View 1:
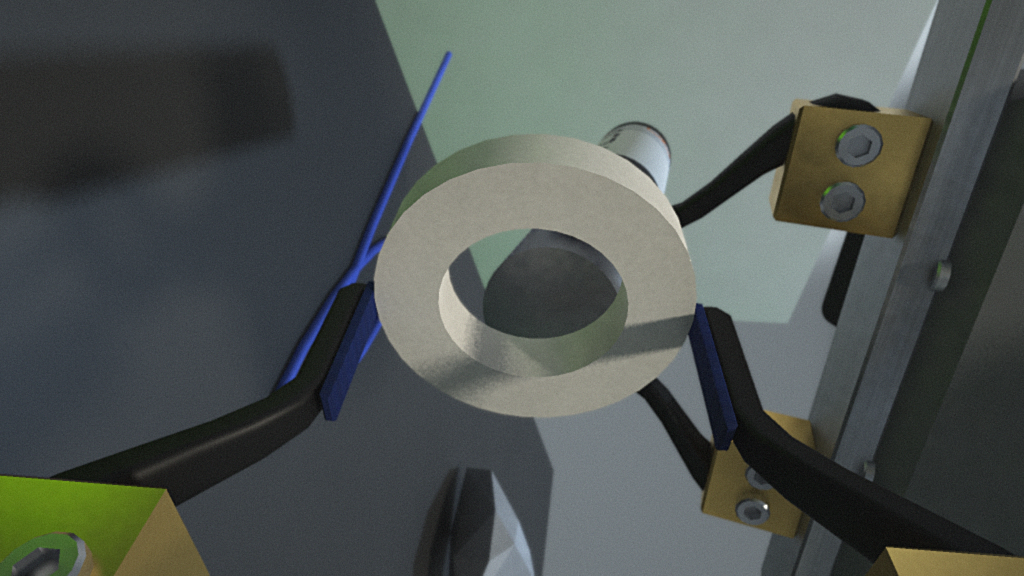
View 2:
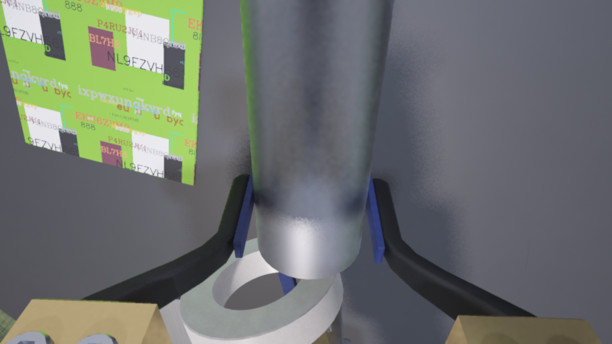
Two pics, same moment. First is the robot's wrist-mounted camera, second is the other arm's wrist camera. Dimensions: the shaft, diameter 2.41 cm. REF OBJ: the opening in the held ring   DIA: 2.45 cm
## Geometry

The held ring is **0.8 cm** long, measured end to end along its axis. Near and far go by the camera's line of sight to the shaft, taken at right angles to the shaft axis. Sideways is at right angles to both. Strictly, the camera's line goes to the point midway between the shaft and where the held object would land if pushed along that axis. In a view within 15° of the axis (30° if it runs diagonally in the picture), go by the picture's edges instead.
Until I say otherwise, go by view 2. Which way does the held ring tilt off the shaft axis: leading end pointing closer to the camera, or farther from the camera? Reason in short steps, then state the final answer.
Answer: Leading end at x=258, y=275
10 mm back along its center line: x=268, y=306
If it were straight, that would be at x=260, y=300
The difference has a component of 7.3 px closer to the camera
At about 3.13 px/mm, that's 7.3 / 3.13 = 2.3 mm
Its rear end leans asin(2.3 / 10) = 13° that way, so its leading end points farther from the camera
Answer: farther
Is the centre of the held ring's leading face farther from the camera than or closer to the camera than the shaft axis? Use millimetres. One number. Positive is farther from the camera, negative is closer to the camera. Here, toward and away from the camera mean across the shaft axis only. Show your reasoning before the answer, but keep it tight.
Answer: View 2: leading end at x=258, y=275, shaft at x=309, y=238
View 1: leading end at x=534, y=273, shaft at x=550, y=315
Let g be the gap along the axis, d the offset away from view 2's camera, and s the offset to the right in view 2
s ≈ -12.6 mm
In view 2 it looks 9.9 mm out along the axis: 0.72 g - 0.69 d - 0.07 s = 9.9
In view 1 it looks -4.7 mm across the axis (right is positive): -0.97 d + 0.24 s = -4.7
Solving: g = 14.2 mm, d = 1.7 mm
Answer: 1.7
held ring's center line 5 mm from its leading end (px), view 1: x=533, y=294
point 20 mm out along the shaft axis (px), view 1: x=520, y=371
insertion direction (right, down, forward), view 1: [0.27, -0.36, 0.90]
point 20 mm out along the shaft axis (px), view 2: x=307, y=293
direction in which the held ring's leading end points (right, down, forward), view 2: [-0.22, -0.91, -0.34]
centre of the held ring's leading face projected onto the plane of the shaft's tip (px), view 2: x=255, y=235
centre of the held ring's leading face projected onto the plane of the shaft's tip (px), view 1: x=555, y=243
